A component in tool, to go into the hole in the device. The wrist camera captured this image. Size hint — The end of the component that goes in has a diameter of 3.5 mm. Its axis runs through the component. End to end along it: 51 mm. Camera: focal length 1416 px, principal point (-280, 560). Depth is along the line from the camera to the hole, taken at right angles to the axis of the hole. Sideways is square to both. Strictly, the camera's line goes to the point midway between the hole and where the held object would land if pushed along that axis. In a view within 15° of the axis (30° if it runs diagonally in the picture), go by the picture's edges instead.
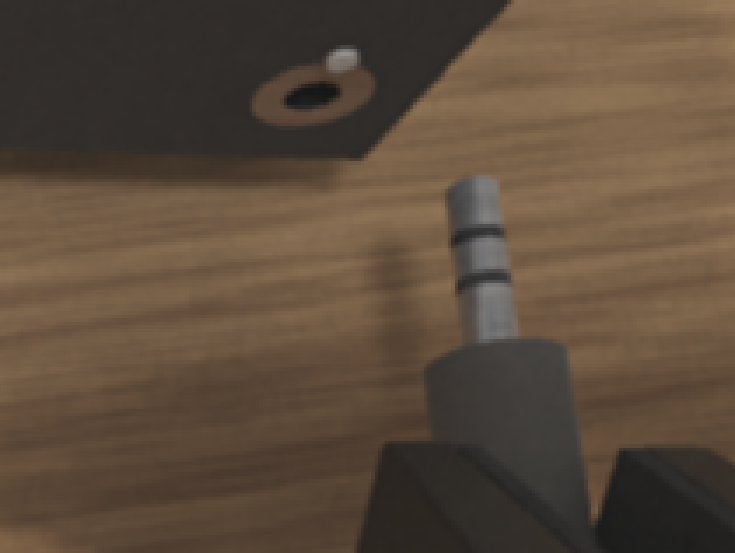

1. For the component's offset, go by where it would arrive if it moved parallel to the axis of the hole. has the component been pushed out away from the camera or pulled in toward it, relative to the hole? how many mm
pushed out away from the camera, 5.4 mm

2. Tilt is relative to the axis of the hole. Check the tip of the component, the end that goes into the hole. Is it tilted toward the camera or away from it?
Away from it

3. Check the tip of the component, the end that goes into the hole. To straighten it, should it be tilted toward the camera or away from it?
Toward the camera

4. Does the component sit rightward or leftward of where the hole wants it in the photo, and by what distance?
Rightward, 9.7 mm
